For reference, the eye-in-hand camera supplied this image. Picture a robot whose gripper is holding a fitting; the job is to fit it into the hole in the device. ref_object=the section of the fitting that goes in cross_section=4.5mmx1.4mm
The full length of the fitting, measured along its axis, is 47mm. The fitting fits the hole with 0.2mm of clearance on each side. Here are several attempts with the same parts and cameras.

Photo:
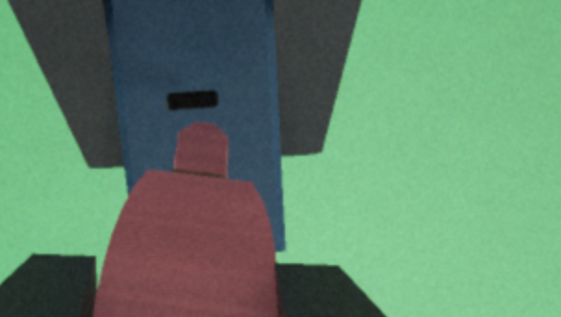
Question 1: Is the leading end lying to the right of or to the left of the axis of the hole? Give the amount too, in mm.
Right, 1.2 mm

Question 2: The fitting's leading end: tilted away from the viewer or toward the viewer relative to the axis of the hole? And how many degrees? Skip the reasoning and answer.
Toward, 5.5°

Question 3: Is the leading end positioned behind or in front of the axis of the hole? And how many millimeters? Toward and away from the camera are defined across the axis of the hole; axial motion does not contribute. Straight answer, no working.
In front, 0.1 mm

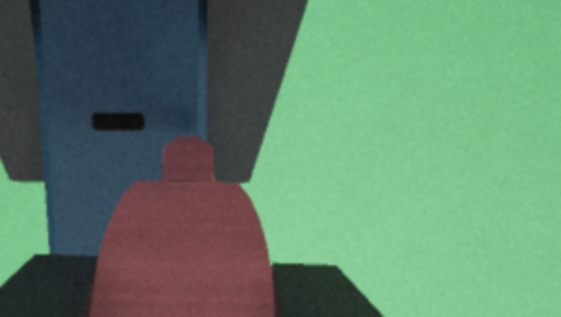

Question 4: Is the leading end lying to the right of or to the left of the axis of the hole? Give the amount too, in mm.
Right, 6.7 mm

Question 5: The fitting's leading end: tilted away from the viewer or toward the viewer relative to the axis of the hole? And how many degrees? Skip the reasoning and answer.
Toward, 2.0°

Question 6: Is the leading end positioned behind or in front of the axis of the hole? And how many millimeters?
Behind, 0.3 mm
